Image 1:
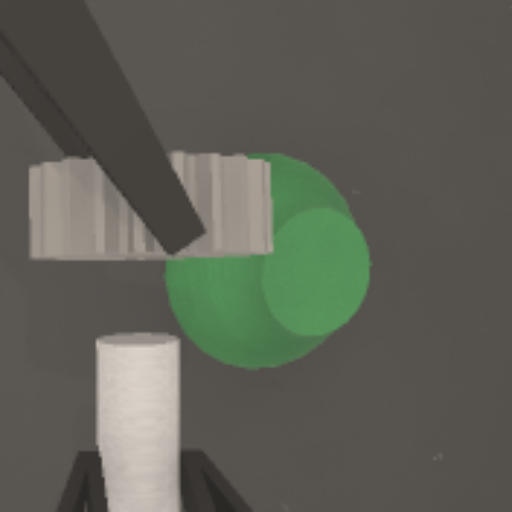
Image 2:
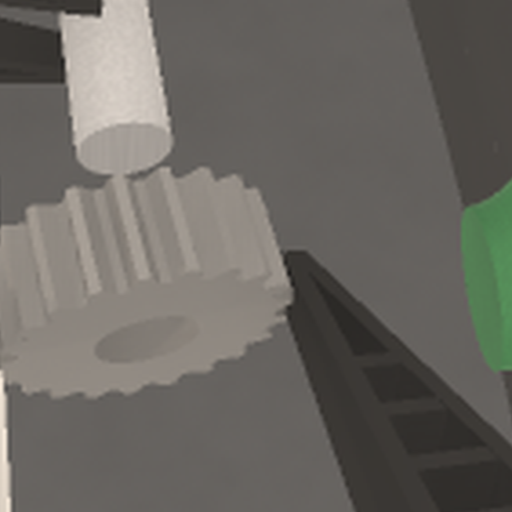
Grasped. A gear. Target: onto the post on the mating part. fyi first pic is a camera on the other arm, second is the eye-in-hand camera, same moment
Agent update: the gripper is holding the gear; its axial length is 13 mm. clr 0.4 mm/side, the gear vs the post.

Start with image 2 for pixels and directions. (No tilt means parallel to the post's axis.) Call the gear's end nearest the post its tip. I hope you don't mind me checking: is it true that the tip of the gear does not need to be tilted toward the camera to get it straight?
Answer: Yes
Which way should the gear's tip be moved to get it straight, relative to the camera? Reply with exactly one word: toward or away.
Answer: away
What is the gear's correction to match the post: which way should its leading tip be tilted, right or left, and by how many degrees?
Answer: Right, 6 degrees
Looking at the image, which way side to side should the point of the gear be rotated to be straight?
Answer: Right
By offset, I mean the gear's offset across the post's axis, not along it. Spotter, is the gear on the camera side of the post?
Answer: No
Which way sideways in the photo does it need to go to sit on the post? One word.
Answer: right
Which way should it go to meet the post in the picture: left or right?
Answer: Right
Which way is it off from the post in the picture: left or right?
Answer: Left
